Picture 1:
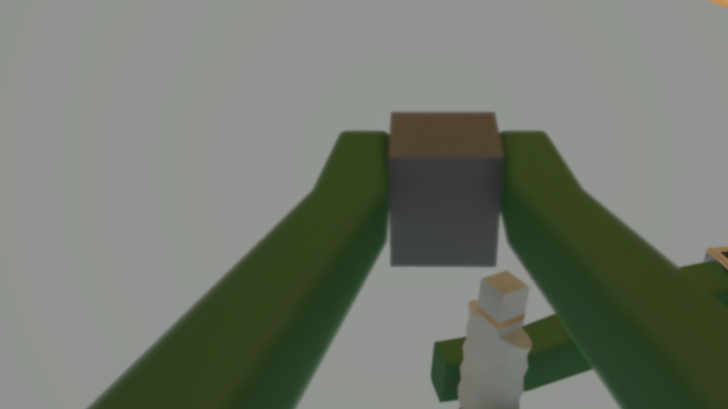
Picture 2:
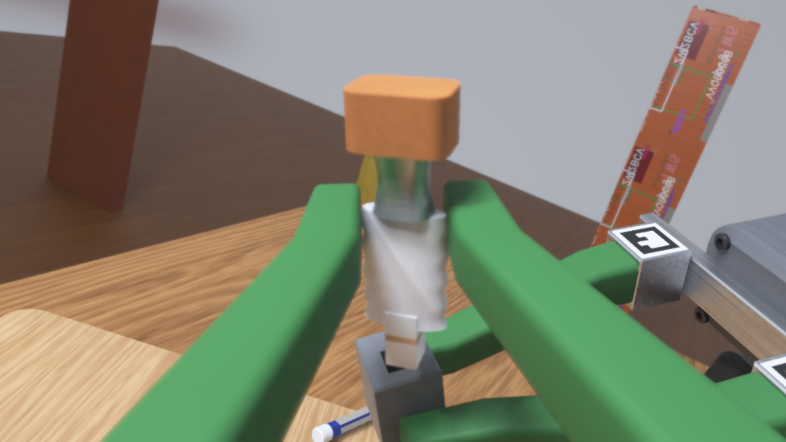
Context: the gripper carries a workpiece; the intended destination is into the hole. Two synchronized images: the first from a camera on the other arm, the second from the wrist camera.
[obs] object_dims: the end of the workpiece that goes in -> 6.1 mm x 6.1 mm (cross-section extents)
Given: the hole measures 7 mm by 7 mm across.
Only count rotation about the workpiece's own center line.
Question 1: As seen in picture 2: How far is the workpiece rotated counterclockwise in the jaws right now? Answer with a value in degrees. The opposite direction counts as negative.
-20

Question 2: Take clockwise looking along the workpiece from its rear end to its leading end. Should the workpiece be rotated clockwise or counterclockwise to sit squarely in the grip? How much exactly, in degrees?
20 degrees counterclockwise

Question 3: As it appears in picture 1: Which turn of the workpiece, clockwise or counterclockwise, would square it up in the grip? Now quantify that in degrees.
20 degrees clockwise

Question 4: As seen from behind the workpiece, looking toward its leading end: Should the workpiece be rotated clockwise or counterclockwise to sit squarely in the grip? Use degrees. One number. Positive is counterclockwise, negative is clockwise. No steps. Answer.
20

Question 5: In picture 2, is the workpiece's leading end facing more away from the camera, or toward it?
Away
